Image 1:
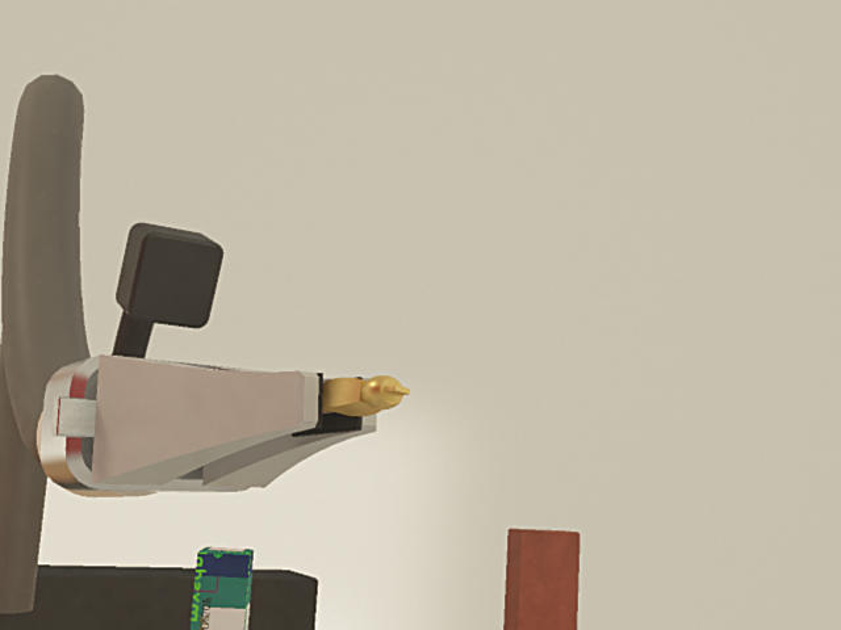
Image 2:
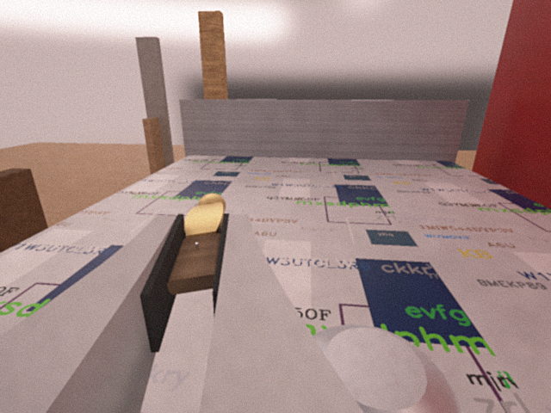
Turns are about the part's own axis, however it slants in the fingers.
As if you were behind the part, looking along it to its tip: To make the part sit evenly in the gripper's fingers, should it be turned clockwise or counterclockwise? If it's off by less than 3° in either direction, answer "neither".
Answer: clockwise
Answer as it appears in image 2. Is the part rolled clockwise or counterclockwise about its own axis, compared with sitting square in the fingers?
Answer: counterclockwise
